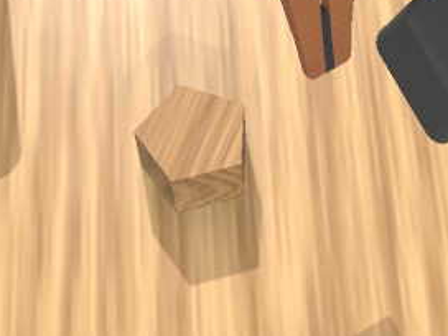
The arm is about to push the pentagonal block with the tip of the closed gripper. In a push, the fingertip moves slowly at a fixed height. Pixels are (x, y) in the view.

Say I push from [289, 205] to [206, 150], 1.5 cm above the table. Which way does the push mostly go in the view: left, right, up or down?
left

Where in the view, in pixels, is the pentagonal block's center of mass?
[196, 149]

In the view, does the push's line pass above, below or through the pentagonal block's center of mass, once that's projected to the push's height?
Through it

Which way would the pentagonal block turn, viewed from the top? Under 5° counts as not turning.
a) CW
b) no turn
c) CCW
b
